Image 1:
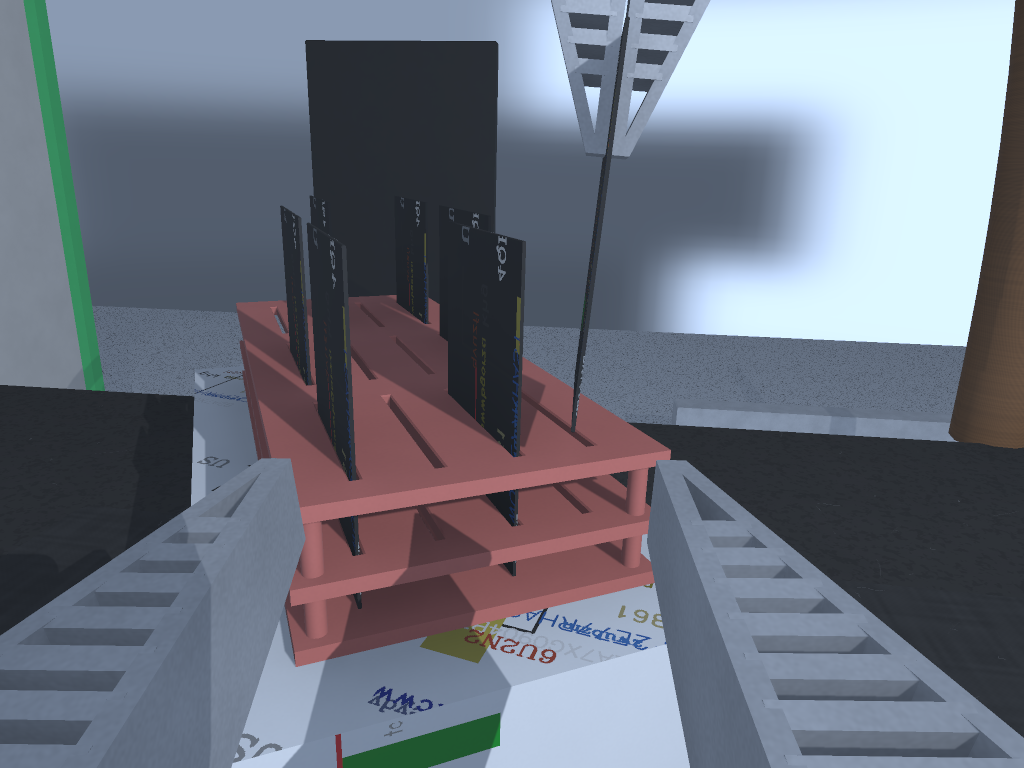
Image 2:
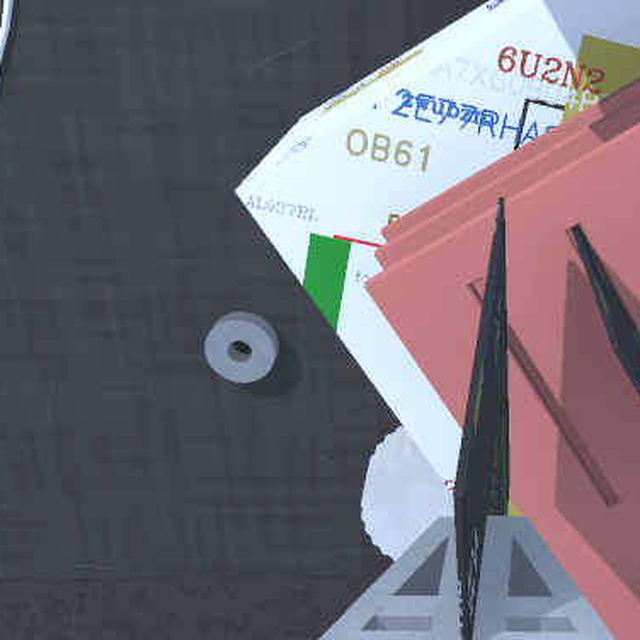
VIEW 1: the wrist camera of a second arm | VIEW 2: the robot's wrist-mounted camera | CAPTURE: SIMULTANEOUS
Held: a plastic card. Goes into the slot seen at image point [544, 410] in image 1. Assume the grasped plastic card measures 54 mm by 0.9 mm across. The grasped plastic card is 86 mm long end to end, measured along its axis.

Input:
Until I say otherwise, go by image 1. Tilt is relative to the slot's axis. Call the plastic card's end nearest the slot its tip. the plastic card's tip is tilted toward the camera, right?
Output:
yes

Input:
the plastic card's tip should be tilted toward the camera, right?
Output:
no

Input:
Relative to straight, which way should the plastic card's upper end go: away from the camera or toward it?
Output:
Its upper end should go toward the camera.

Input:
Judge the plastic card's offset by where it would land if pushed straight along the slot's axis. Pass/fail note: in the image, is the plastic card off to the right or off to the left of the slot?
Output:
Off to the right

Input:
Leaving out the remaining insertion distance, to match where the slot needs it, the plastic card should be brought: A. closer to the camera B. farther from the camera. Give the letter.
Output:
B

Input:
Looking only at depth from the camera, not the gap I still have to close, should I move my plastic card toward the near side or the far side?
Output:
Toward the far side.

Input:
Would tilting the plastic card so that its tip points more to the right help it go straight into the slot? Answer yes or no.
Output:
yes
